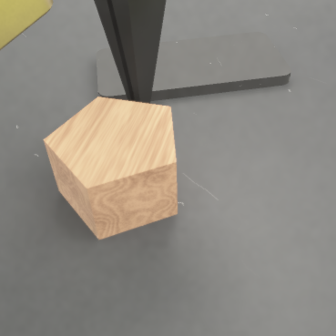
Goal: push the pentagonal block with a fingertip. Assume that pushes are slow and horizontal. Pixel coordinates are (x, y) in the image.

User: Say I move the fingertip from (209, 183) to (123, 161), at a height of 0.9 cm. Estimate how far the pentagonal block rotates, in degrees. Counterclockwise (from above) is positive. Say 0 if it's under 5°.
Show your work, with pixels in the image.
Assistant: In the image, it goes mostly left.
The center of mass is at (119, 162). Projected to the push's height, it's at (121, 175).
The push's line passes above the center of mass.
Pushing left, above the center of mass, turns it counterclockwise.
Answer: 33
